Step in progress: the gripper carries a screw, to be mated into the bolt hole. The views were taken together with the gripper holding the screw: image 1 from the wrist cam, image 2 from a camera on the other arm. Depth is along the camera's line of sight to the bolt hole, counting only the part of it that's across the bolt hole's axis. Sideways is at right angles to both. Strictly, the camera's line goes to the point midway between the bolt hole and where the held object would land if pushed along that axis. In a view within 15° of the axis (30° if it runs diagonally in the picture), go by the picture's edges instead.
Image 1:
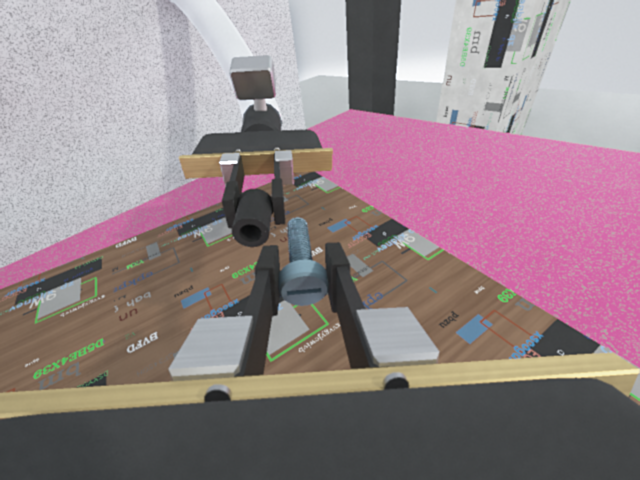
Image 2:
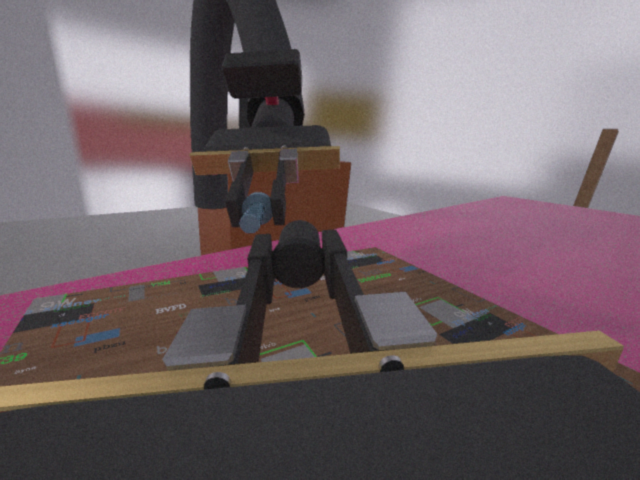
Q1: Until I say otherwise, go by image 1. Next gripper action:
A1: Tilt the screw's tail end 3° left, pivoting on its tip. Shift the screw 27.0 mm left and 13.3 mm away from the camera. Then slide it straight in.
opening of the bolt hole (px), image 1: (250, 233)
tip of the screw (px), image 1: (297, 225)
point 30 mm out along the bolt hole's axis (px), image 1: (244, 267)
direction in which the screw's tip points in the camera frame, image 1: [-0.11, -0.65, 0.75]
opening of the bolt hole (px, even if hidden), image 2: (299, 239)
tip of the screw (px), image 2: (249, 224)
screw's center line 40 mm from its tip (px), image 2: (257, 210)
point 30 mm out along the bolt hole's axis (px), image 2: (300, 223)
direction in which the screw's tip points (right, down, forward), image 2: [0.07, 0.33, -0.94]
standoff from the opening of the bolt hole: 5.8 mm
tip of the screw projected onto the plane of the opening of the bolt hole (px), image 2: (247, 227)
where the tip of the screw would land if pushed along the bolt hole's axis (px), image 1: (297, 219)
